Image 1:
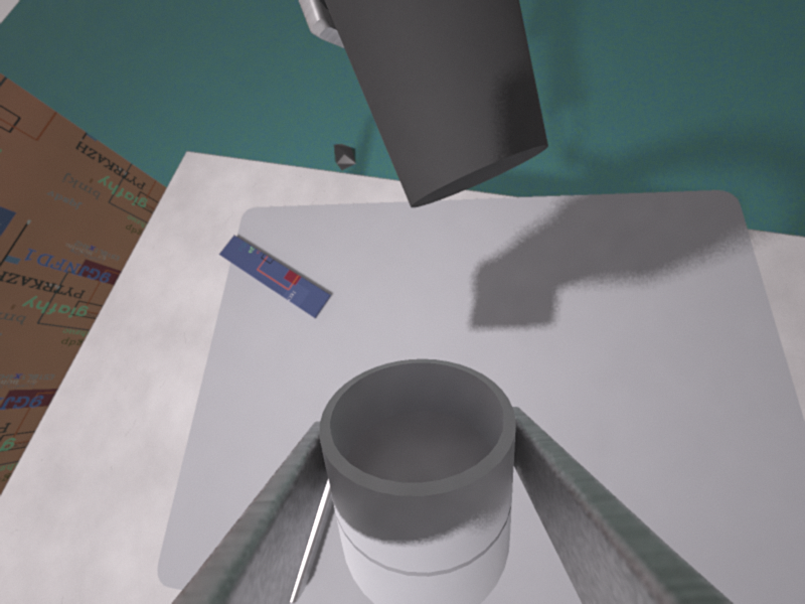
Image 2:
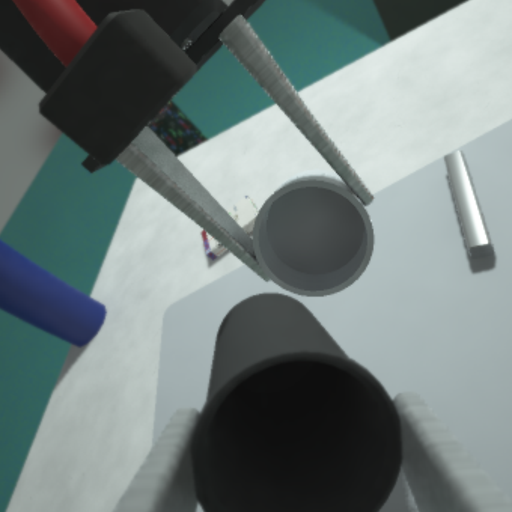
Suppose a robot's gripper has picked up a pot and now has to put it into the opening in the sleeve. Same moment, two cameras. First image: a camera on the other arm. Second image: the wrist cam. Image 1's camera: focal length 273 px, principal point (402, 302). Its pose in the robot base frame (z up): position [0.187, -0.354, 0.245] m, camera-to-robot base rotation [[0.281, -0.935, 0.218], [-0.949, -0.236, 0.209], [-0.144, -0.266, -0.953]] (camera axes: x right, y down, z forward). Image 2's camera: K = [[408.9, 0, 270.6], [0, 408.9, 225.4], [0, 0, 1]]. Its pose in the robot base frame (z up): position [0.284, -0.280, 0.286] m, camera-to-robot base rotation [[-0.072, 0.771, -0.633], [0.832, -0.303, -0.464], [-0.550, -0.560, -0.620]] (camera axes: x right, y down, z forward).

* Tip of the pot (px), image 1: (473, 180)
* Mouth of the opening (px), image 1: (415, 405)
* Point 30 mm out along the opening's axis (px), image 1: (406, 303)
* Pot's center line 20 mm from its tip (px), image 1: (446, 92)
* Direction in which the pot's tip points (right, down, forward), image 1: [0.37, 0.91, 0.20]
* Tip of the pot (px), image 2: (268, 344)
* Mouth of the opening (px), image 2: (311, 240)
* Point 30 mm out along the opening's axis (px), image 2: (306, 263)
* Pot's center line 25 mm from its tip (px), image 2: (279, 384)
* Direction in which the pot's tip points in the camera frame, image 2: [-0.11, -0.11, 0.99]
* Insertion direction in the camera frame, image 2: [0.16, -0.24, 0.96]
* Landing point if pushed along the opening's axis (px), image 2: (289, 277)
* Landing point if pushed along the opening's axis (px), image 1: (474, 386)
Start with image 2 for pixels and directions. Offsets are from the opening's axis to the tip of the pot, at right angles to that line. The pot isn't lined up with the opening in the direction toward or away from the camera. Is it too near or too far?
Too far
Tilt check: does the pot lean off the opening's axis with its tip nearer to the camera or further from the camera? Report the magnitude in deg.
11° further
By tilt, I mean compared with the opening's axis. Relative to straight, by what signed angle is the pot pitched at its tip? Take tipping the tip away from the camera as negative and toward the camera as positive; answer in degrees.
-11°
